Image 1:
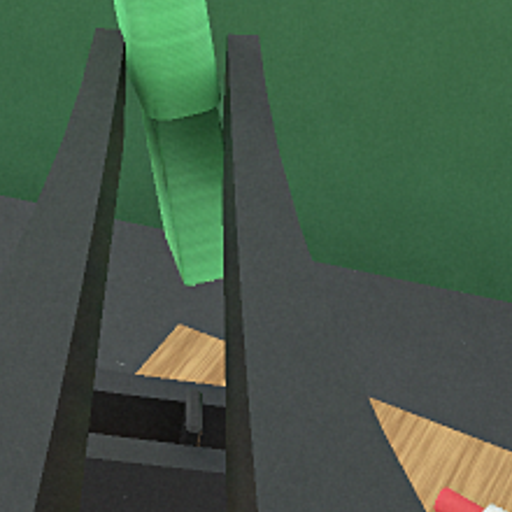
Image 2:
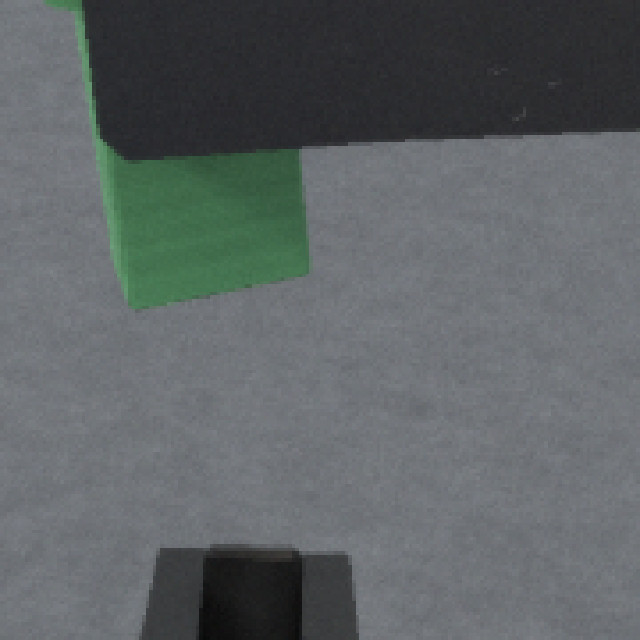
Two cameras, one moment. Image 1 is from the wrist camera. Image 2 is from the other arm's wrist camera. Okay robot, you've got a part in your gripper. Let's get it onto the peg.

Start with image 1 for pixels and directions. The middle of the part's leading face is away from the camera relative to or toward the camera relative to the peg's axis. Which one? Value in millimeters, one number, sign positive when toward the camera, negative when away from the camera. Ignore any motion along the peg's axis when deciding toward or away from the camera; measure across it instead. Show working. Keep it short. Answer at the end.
Image 1: leading end at x=205, y=254, peg at x=194, y=407
Image 2: leading end at x=211, y=269, peg at x=254, y=547
Let g be the gap along the axis, d the offset away from image 1's camera, and s the offset to the right in image 1
s ≈ -1.8 mm
In image 1 it looks 17.9 mm out along the axis: 0.72 g + 0.69 d = 17.9
In image 2 it looks -3.7 mm across the axis (right is positive): -1.0 d + 0.09 s = -3.7
Solving: g = 21.5 mm, d = 3.5 mm
Final answer: -3.5
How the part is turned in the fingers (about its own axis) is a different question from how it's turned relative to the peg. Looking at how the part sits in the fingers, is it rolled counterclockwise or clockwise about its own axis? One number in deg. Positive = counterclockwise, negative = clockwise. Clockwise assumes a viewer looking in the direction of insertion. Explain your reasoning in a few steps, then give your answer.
Across its leading end, its midline runs from x=175, y=261 to x=234, y=246
Square in the fingers, that would run from x=174, y=258 to x=235, y=250
So it's rolled about 13° counterclockwise
Final answer: 13
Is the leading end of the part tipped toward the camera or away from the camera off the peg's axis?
toward
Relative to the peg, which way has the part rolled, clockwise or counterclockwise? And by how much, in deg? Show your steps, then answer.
Across its leading end, its midline runs from x=175, y=261 to x=234, y=246
Matched to the peg, that would run from x=174, y=257 to x=235, y=250
So it's rolled about 14° counterclockwise
Final answer: counterclockwise, 14°
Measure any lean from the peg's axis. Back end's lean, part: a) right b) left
b
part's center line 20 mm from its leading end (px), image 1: x=177, y=107
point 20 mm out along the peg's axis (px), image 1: x=214, y=284
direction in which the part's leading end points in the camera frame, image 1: [0.18, 0.94, 0.29]
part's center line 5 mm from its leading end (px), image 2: x=203, y=207
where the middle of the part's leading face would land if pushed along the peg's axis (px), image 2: x=204, y=552
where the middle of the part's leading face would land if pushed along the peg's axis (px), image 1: x=184, y=385
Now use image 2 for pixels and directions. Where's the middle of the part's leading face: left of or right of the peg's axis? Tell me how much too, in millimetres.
left, 3.7 mm
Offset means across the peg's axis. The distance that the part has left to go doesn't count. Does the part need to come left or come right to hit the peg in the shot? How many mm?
Right, 3.7 mm
